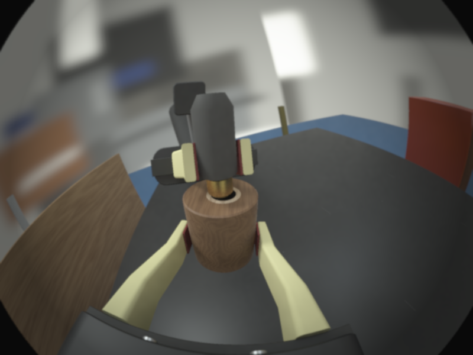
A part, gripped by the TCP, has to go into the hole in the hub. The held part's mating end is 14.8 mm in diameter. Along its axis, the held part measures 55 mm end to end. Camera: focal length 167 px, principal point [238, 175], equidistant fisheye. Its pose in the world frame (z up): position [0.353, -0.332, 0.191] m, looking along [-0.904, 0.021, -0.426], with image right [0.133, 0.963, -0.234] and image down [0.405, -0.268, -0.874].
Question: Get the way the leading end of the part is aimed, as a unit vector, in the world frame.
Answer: [-0.04, -0.18, -0.98]
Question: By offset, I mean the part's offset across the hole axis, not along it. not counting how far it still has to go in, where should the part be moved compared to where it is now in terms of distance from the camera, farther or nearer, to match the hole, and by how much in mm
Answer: farther, 2 mm
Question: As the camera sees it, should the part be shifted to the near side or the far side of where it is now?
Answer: the far side
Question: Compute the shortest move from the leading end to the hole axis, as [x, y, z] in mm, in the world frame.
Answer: [-1.8, 1.5, -0.4]
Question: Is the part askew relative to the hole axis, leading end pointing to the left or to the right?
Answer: right
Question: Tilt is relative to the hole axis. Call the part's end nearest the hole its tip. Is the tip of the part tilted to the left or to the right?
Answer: The tip is tilted to the right.
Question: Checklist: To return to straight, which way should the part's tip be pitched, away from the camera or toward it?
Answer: The tip should be pitched 2° toward the camera.
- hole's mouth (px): [223, 194]
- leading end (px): [220, 193]
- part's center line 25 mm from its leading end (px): [216, 152]
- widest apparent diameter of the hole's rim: 25 px
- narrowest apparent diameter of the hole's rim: 13 px
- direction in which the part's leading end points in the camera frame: [0.05, 0.89, 0.45]
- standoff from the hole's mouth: 2 mm
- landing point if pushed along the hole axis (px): [221, 195]
